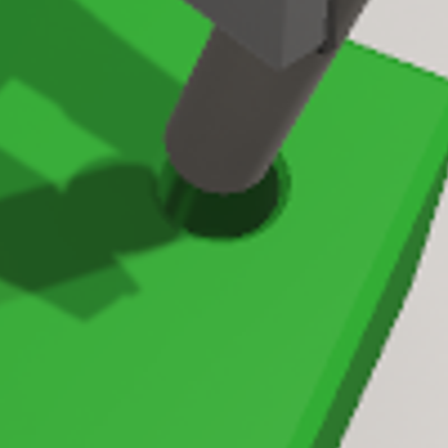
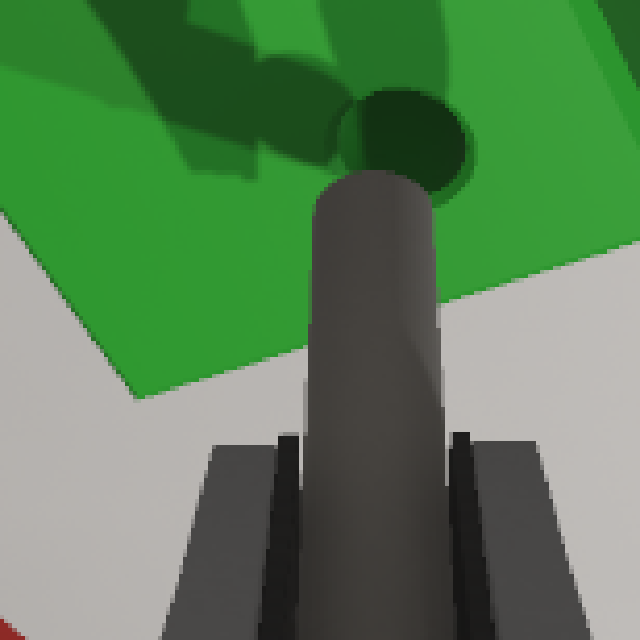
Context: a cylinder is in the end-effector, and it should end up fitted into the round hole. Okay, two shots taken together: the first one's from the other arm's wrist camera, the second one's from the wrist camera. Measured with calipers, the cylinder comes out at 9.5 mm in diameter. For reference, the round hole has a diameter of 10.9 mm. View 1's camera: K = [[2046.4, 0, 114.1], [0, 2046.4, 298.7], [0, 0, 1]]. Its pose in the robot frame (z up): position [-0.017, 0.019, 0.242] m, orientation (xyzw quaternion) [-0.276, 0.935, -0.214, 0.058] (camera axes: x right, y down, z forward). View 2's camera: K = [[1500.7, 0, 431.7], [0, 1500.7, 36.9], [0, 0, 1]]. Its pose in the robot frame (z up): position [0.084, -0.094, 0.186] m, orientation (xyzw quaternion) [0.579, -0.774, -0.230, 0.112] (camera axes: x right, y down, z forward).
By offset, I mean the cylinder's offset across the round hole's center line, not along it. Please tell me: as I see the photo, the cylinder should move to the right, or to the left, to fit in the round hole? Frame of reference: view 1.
To the right

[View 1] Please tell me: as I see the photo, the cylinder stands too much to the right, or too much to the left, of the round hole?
Too much to the left

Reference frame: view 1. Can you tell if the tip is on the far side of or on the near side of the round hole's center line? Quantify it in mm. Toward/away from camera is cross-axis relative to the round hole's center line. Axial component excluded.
Near side, 1 mm

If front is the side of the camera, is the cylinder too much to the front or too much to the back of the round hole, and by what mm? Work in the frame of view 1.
Too much to the front, 1 mm.

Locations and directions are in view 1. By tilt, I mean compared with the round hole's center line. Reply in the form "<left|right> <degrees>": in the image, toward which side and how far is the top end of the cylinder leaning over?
right 11

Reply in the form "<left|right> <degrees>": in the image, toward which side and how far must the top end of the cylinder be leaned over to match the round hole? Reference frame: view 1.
left 11
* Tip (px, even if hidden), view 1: [216, 146]
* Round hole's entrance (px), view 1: [219, 181]
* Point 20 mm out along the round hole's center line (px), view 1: [233, 61]
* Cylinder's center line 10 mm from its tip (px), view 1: [247, 90]
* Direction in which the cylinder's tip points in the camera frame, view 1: [-0.20, 0.39, 0.90]
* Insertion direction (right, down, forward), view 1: [-0.01, 0.43, 0.90]
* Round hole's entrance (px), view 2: [400, 150]
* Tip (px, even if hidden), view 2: [373, 209]
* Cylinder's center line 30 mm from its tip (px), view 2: [375, 545]
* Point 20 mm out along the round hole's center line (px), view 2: [369, 304]
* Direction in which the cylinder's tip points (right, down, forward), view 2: [-0.04, -0.61, 0.79]
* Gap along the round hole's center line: 8 mm
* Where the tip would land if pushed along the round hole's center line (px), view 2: [385, 153]
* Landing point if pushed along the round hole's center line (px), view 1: [211, 191]

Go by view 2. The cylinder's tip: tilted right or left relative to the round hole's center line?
Left

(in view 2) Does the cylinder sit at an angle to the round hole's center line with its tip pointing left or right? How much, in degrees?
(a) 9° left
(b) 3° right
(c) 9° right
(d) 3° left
a

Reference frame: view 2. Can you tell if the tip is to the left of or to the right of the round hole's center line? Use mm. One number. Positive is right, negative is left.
-1
